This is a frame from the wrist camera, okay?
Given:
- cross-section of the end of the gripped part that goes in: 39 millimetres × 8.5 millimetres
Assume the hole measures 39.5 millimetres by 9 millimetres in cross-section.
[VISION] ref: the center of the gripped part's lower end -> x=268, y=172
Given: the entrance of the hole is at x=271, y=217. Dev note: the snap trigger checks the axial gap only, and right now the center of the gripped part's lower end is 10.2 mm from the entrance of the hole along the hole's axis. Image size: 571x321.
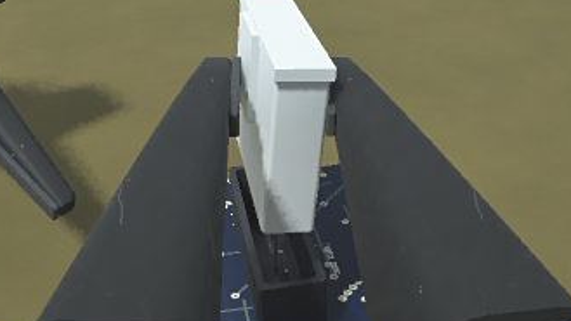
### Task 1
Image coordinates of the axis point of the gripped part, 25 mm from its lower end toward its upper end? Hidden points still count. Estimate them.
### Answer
x=278, y=45
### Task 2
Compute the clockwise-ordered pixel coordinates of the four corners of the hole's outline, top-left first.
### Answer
x=235, y=169, x=276, y=164, x=317, y=276, x=264, y=284
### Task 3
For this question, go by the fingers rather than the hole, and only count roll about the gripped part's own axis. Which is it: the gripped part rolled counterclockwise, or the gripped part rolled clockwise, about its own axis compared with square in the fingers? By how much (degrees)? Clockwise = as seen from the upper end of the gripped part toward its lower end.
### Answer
Counterclockwise, 8 degrees
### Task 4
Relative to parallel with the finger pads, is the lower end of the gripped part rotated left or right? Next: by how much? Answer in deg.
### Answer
Left, 4 degrees
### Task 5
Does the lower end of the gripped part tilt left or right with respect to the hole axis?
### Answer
Left
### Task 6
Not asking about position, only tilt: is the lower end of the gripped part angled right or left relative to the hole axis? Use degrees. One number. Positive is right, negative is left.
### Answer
-7
